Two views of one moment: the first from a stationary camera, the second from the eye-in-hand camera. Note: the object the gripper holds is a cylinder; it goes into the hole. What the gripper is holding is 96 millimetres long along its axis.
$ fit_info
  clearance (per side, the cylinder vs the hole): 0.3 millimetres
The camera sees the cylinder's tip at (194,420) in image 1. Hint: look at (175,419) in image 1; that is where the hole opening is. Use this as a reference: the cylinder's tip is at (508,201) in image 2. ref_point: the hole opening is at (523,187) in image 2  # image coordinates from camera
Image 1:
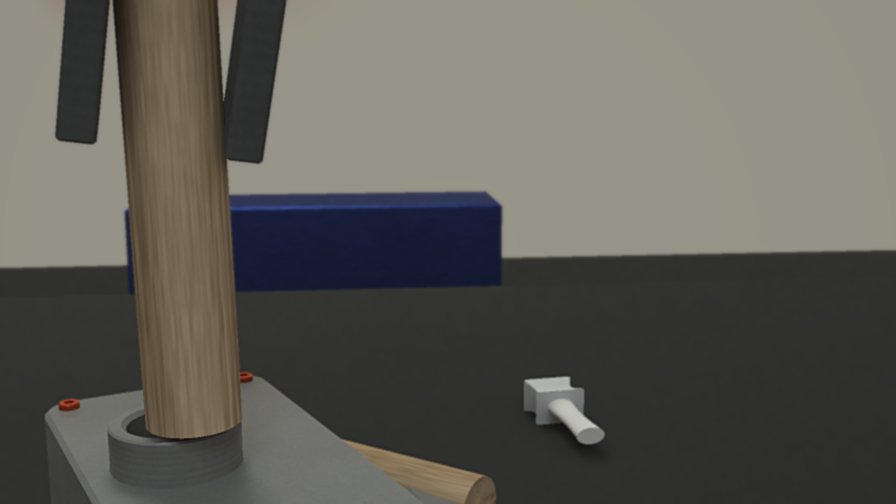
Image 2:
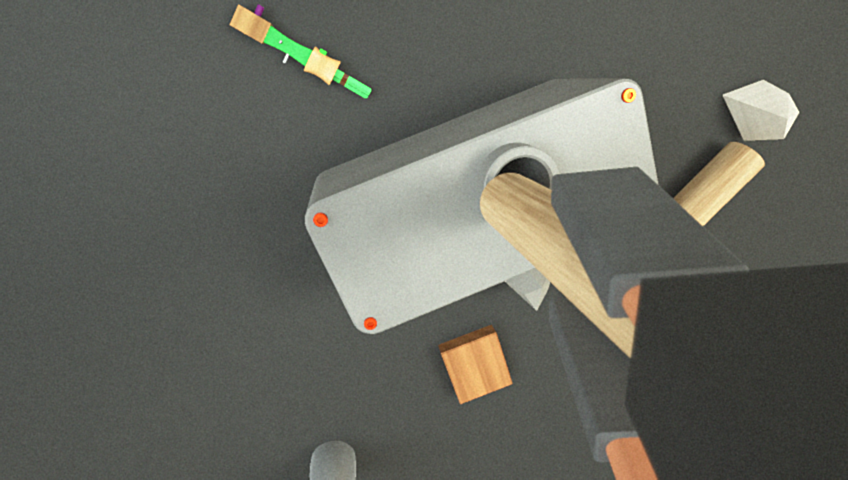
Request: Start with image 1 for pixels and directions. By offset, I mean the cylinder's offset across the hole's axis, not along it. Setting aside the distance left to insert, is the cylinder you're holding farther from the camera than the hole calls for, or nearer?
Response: Nearer
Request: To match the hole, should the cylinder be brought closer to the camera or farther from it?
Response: Farther
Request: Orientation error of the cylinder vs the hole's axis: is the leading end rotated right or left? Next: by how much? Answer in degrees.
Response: 1° right
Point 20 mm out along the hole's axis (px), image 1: (170,319)
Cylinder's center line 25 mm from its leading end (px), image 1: (185,291)
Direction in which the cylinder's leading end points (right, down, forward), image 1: [0.02, 0.98, 0.20]
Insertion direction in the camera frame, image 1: [0.00, 0.98, 0.19]
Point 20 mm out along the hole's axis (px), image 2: (550,203)
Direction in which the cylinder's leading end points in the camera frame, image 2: [-0.15, -0.30, 0.94]
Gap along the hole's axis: 1.4 mm
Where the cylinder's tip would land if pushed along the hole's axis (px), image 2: (506,200)
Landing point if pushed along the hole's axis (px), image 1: (194,427)
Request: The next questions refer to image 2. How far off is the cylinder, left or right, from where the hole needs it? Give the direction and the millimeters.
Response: 5.1 mm left
